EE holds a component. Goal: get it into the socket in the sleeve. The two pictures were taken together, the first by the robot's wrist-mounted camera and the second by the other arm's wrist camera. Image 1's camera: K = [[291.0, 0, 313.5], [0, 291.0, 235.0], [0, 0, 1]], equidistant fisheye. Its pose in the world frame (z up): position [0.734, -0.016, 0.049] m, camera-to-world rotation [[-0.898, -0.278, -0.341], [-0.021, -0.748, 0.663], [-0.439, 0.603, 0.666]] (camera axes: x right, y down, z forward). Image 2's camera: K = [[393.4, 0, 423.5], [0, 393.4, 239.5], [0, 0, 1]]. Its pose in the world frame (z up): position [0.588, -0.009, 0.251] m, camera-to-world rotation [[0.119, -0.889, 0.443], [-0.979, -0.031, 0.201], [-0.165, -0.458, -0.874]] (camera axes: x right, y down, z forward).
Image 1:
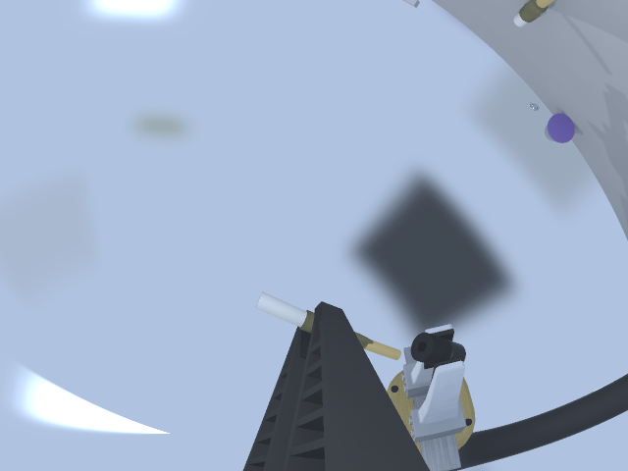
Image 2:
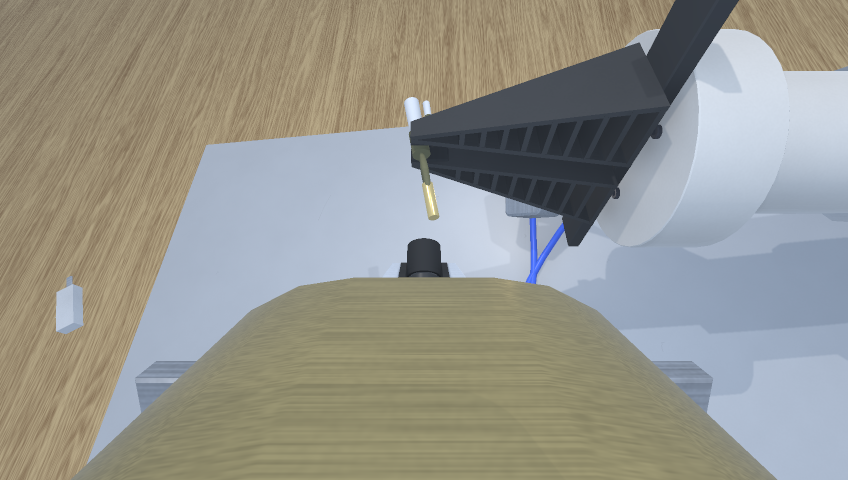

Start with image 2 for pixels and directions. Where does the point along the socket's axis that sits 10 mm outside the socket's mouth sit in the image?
[423, 223]

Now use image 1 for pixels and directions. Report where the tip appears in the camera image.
[398, 355]

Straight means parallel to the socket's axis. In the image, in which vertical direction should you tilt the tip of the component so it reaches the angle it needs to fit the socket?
Up

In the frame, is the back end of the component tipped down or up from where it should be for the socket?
up

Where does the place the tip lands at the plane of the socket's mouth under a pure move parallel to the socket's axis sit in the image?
[415, 359]

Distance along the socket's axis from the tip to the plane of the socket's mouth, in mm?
9.6 mm

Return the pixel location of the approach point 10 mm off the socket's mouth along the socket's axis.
[404, 341]

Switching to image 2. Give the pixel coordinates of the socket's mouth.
[423, 246]

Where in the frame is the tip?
[433, 217]

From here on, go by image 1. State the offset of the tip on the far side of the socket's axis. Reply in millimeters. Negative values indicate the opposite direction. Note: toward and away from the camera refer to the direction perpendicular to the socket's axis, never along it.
1.2

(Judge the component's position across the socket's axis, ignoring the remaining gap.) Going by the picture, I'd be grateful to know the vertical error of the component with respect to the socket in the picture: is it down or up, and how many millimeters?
Down, 5.7 mm

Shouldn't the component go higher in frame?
Yes

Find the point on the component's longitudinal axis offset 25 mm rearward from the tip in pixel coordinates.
[340, 334]

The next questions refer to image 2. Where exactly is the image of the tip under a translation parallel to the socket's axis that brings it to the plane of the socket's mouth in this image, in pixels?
[434, 240]

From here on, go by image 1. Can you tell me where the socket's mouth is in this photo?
[421, 346]

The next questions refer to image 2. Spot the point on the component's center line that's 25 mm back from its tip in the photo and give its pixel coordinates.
[422, 161]

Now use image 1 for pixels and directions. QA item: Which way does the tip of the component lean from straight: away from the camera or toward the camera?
The tip leans 11° toward the camera.

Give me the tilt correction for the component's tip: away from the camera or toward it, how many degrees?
Away from the camera, 11°

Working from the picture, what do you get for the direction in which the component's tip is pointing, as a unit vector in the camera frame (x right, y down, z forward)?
[0.90, 0.42, 0.10]

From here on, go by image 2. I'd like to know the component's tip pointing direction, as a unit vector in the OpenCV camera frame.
[0.16, 0.90, -0.42]
